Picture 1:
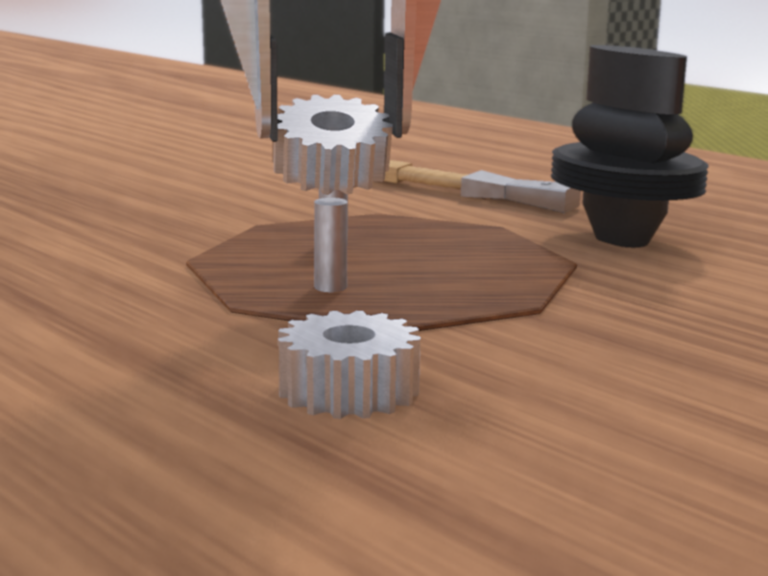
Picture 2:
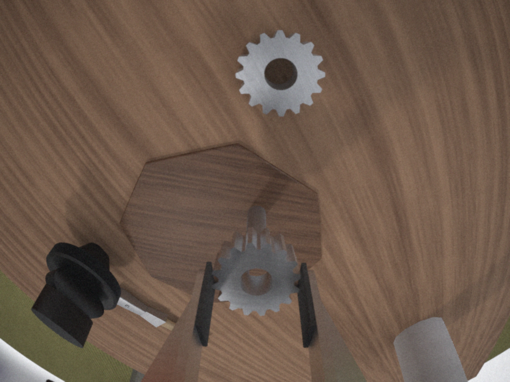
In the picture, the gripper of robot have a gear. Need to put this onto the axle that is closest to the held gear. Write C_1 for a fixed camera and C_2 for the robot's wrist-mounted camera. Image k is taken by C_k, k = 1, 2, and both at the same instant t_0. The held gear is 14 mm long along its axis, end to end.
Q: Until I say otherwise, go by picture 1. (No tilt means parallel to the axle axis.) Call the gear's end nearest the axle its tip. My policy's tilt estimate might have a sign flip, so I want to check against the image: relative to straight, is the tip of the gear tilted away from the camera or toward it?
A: The tip is tilted away from the camera.

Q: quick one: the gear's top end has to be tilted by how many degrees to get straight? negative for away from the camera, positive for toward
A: -17°

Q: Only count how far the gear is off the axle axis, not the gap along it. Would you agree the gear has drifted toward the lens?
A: Yes

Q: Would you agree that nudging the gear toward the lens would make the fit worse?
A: Yes

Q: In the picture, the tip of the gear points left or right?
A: left
